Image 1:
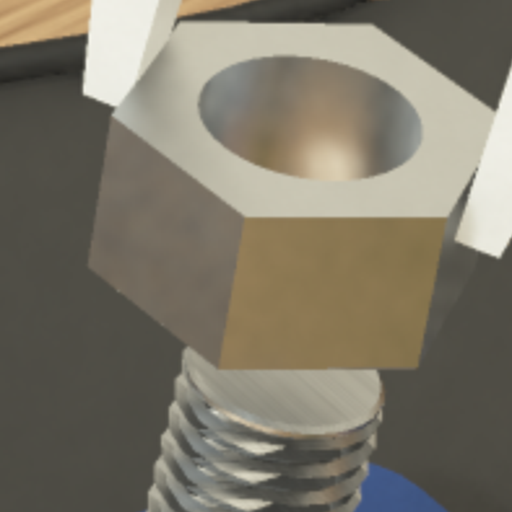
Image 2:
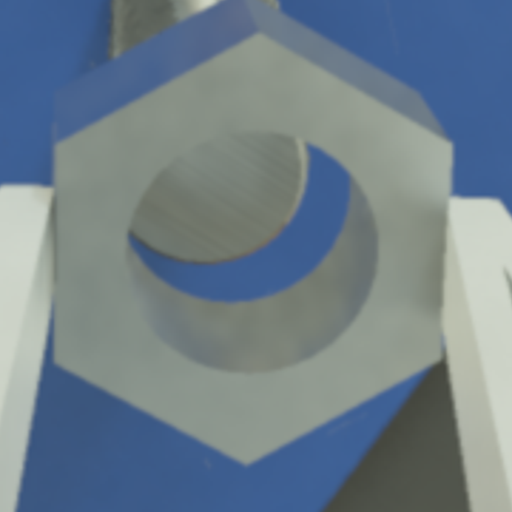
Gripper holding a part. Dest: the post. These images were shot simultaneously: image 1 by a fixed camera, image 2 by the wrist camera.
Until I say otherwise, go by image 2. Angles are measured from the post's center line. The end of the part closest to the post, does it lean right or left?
It leans left.

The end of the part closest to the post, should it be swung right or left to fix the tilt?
It should be swung right.

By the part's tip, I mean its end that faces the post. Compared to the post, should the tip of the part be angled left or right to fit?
Right.

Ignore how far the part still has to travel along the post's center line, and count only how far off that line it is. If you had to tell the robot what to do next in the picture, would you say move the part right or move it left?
I'd say move it left.

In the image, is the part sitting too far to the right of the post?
Yes

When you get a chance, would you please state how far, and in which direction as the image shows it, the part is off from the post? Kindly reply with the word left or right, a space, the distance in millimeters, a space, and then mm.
right 2.5 mm

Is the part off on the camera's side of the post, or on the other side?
the camera's side

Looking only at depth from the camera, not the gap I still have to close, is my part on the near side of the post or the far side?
It's on the near side.

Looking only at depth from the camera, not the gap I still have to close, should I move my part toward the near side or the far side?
Toward the far side.

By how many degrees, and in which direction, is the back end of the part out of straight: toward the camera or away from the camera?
3°, toward the camera
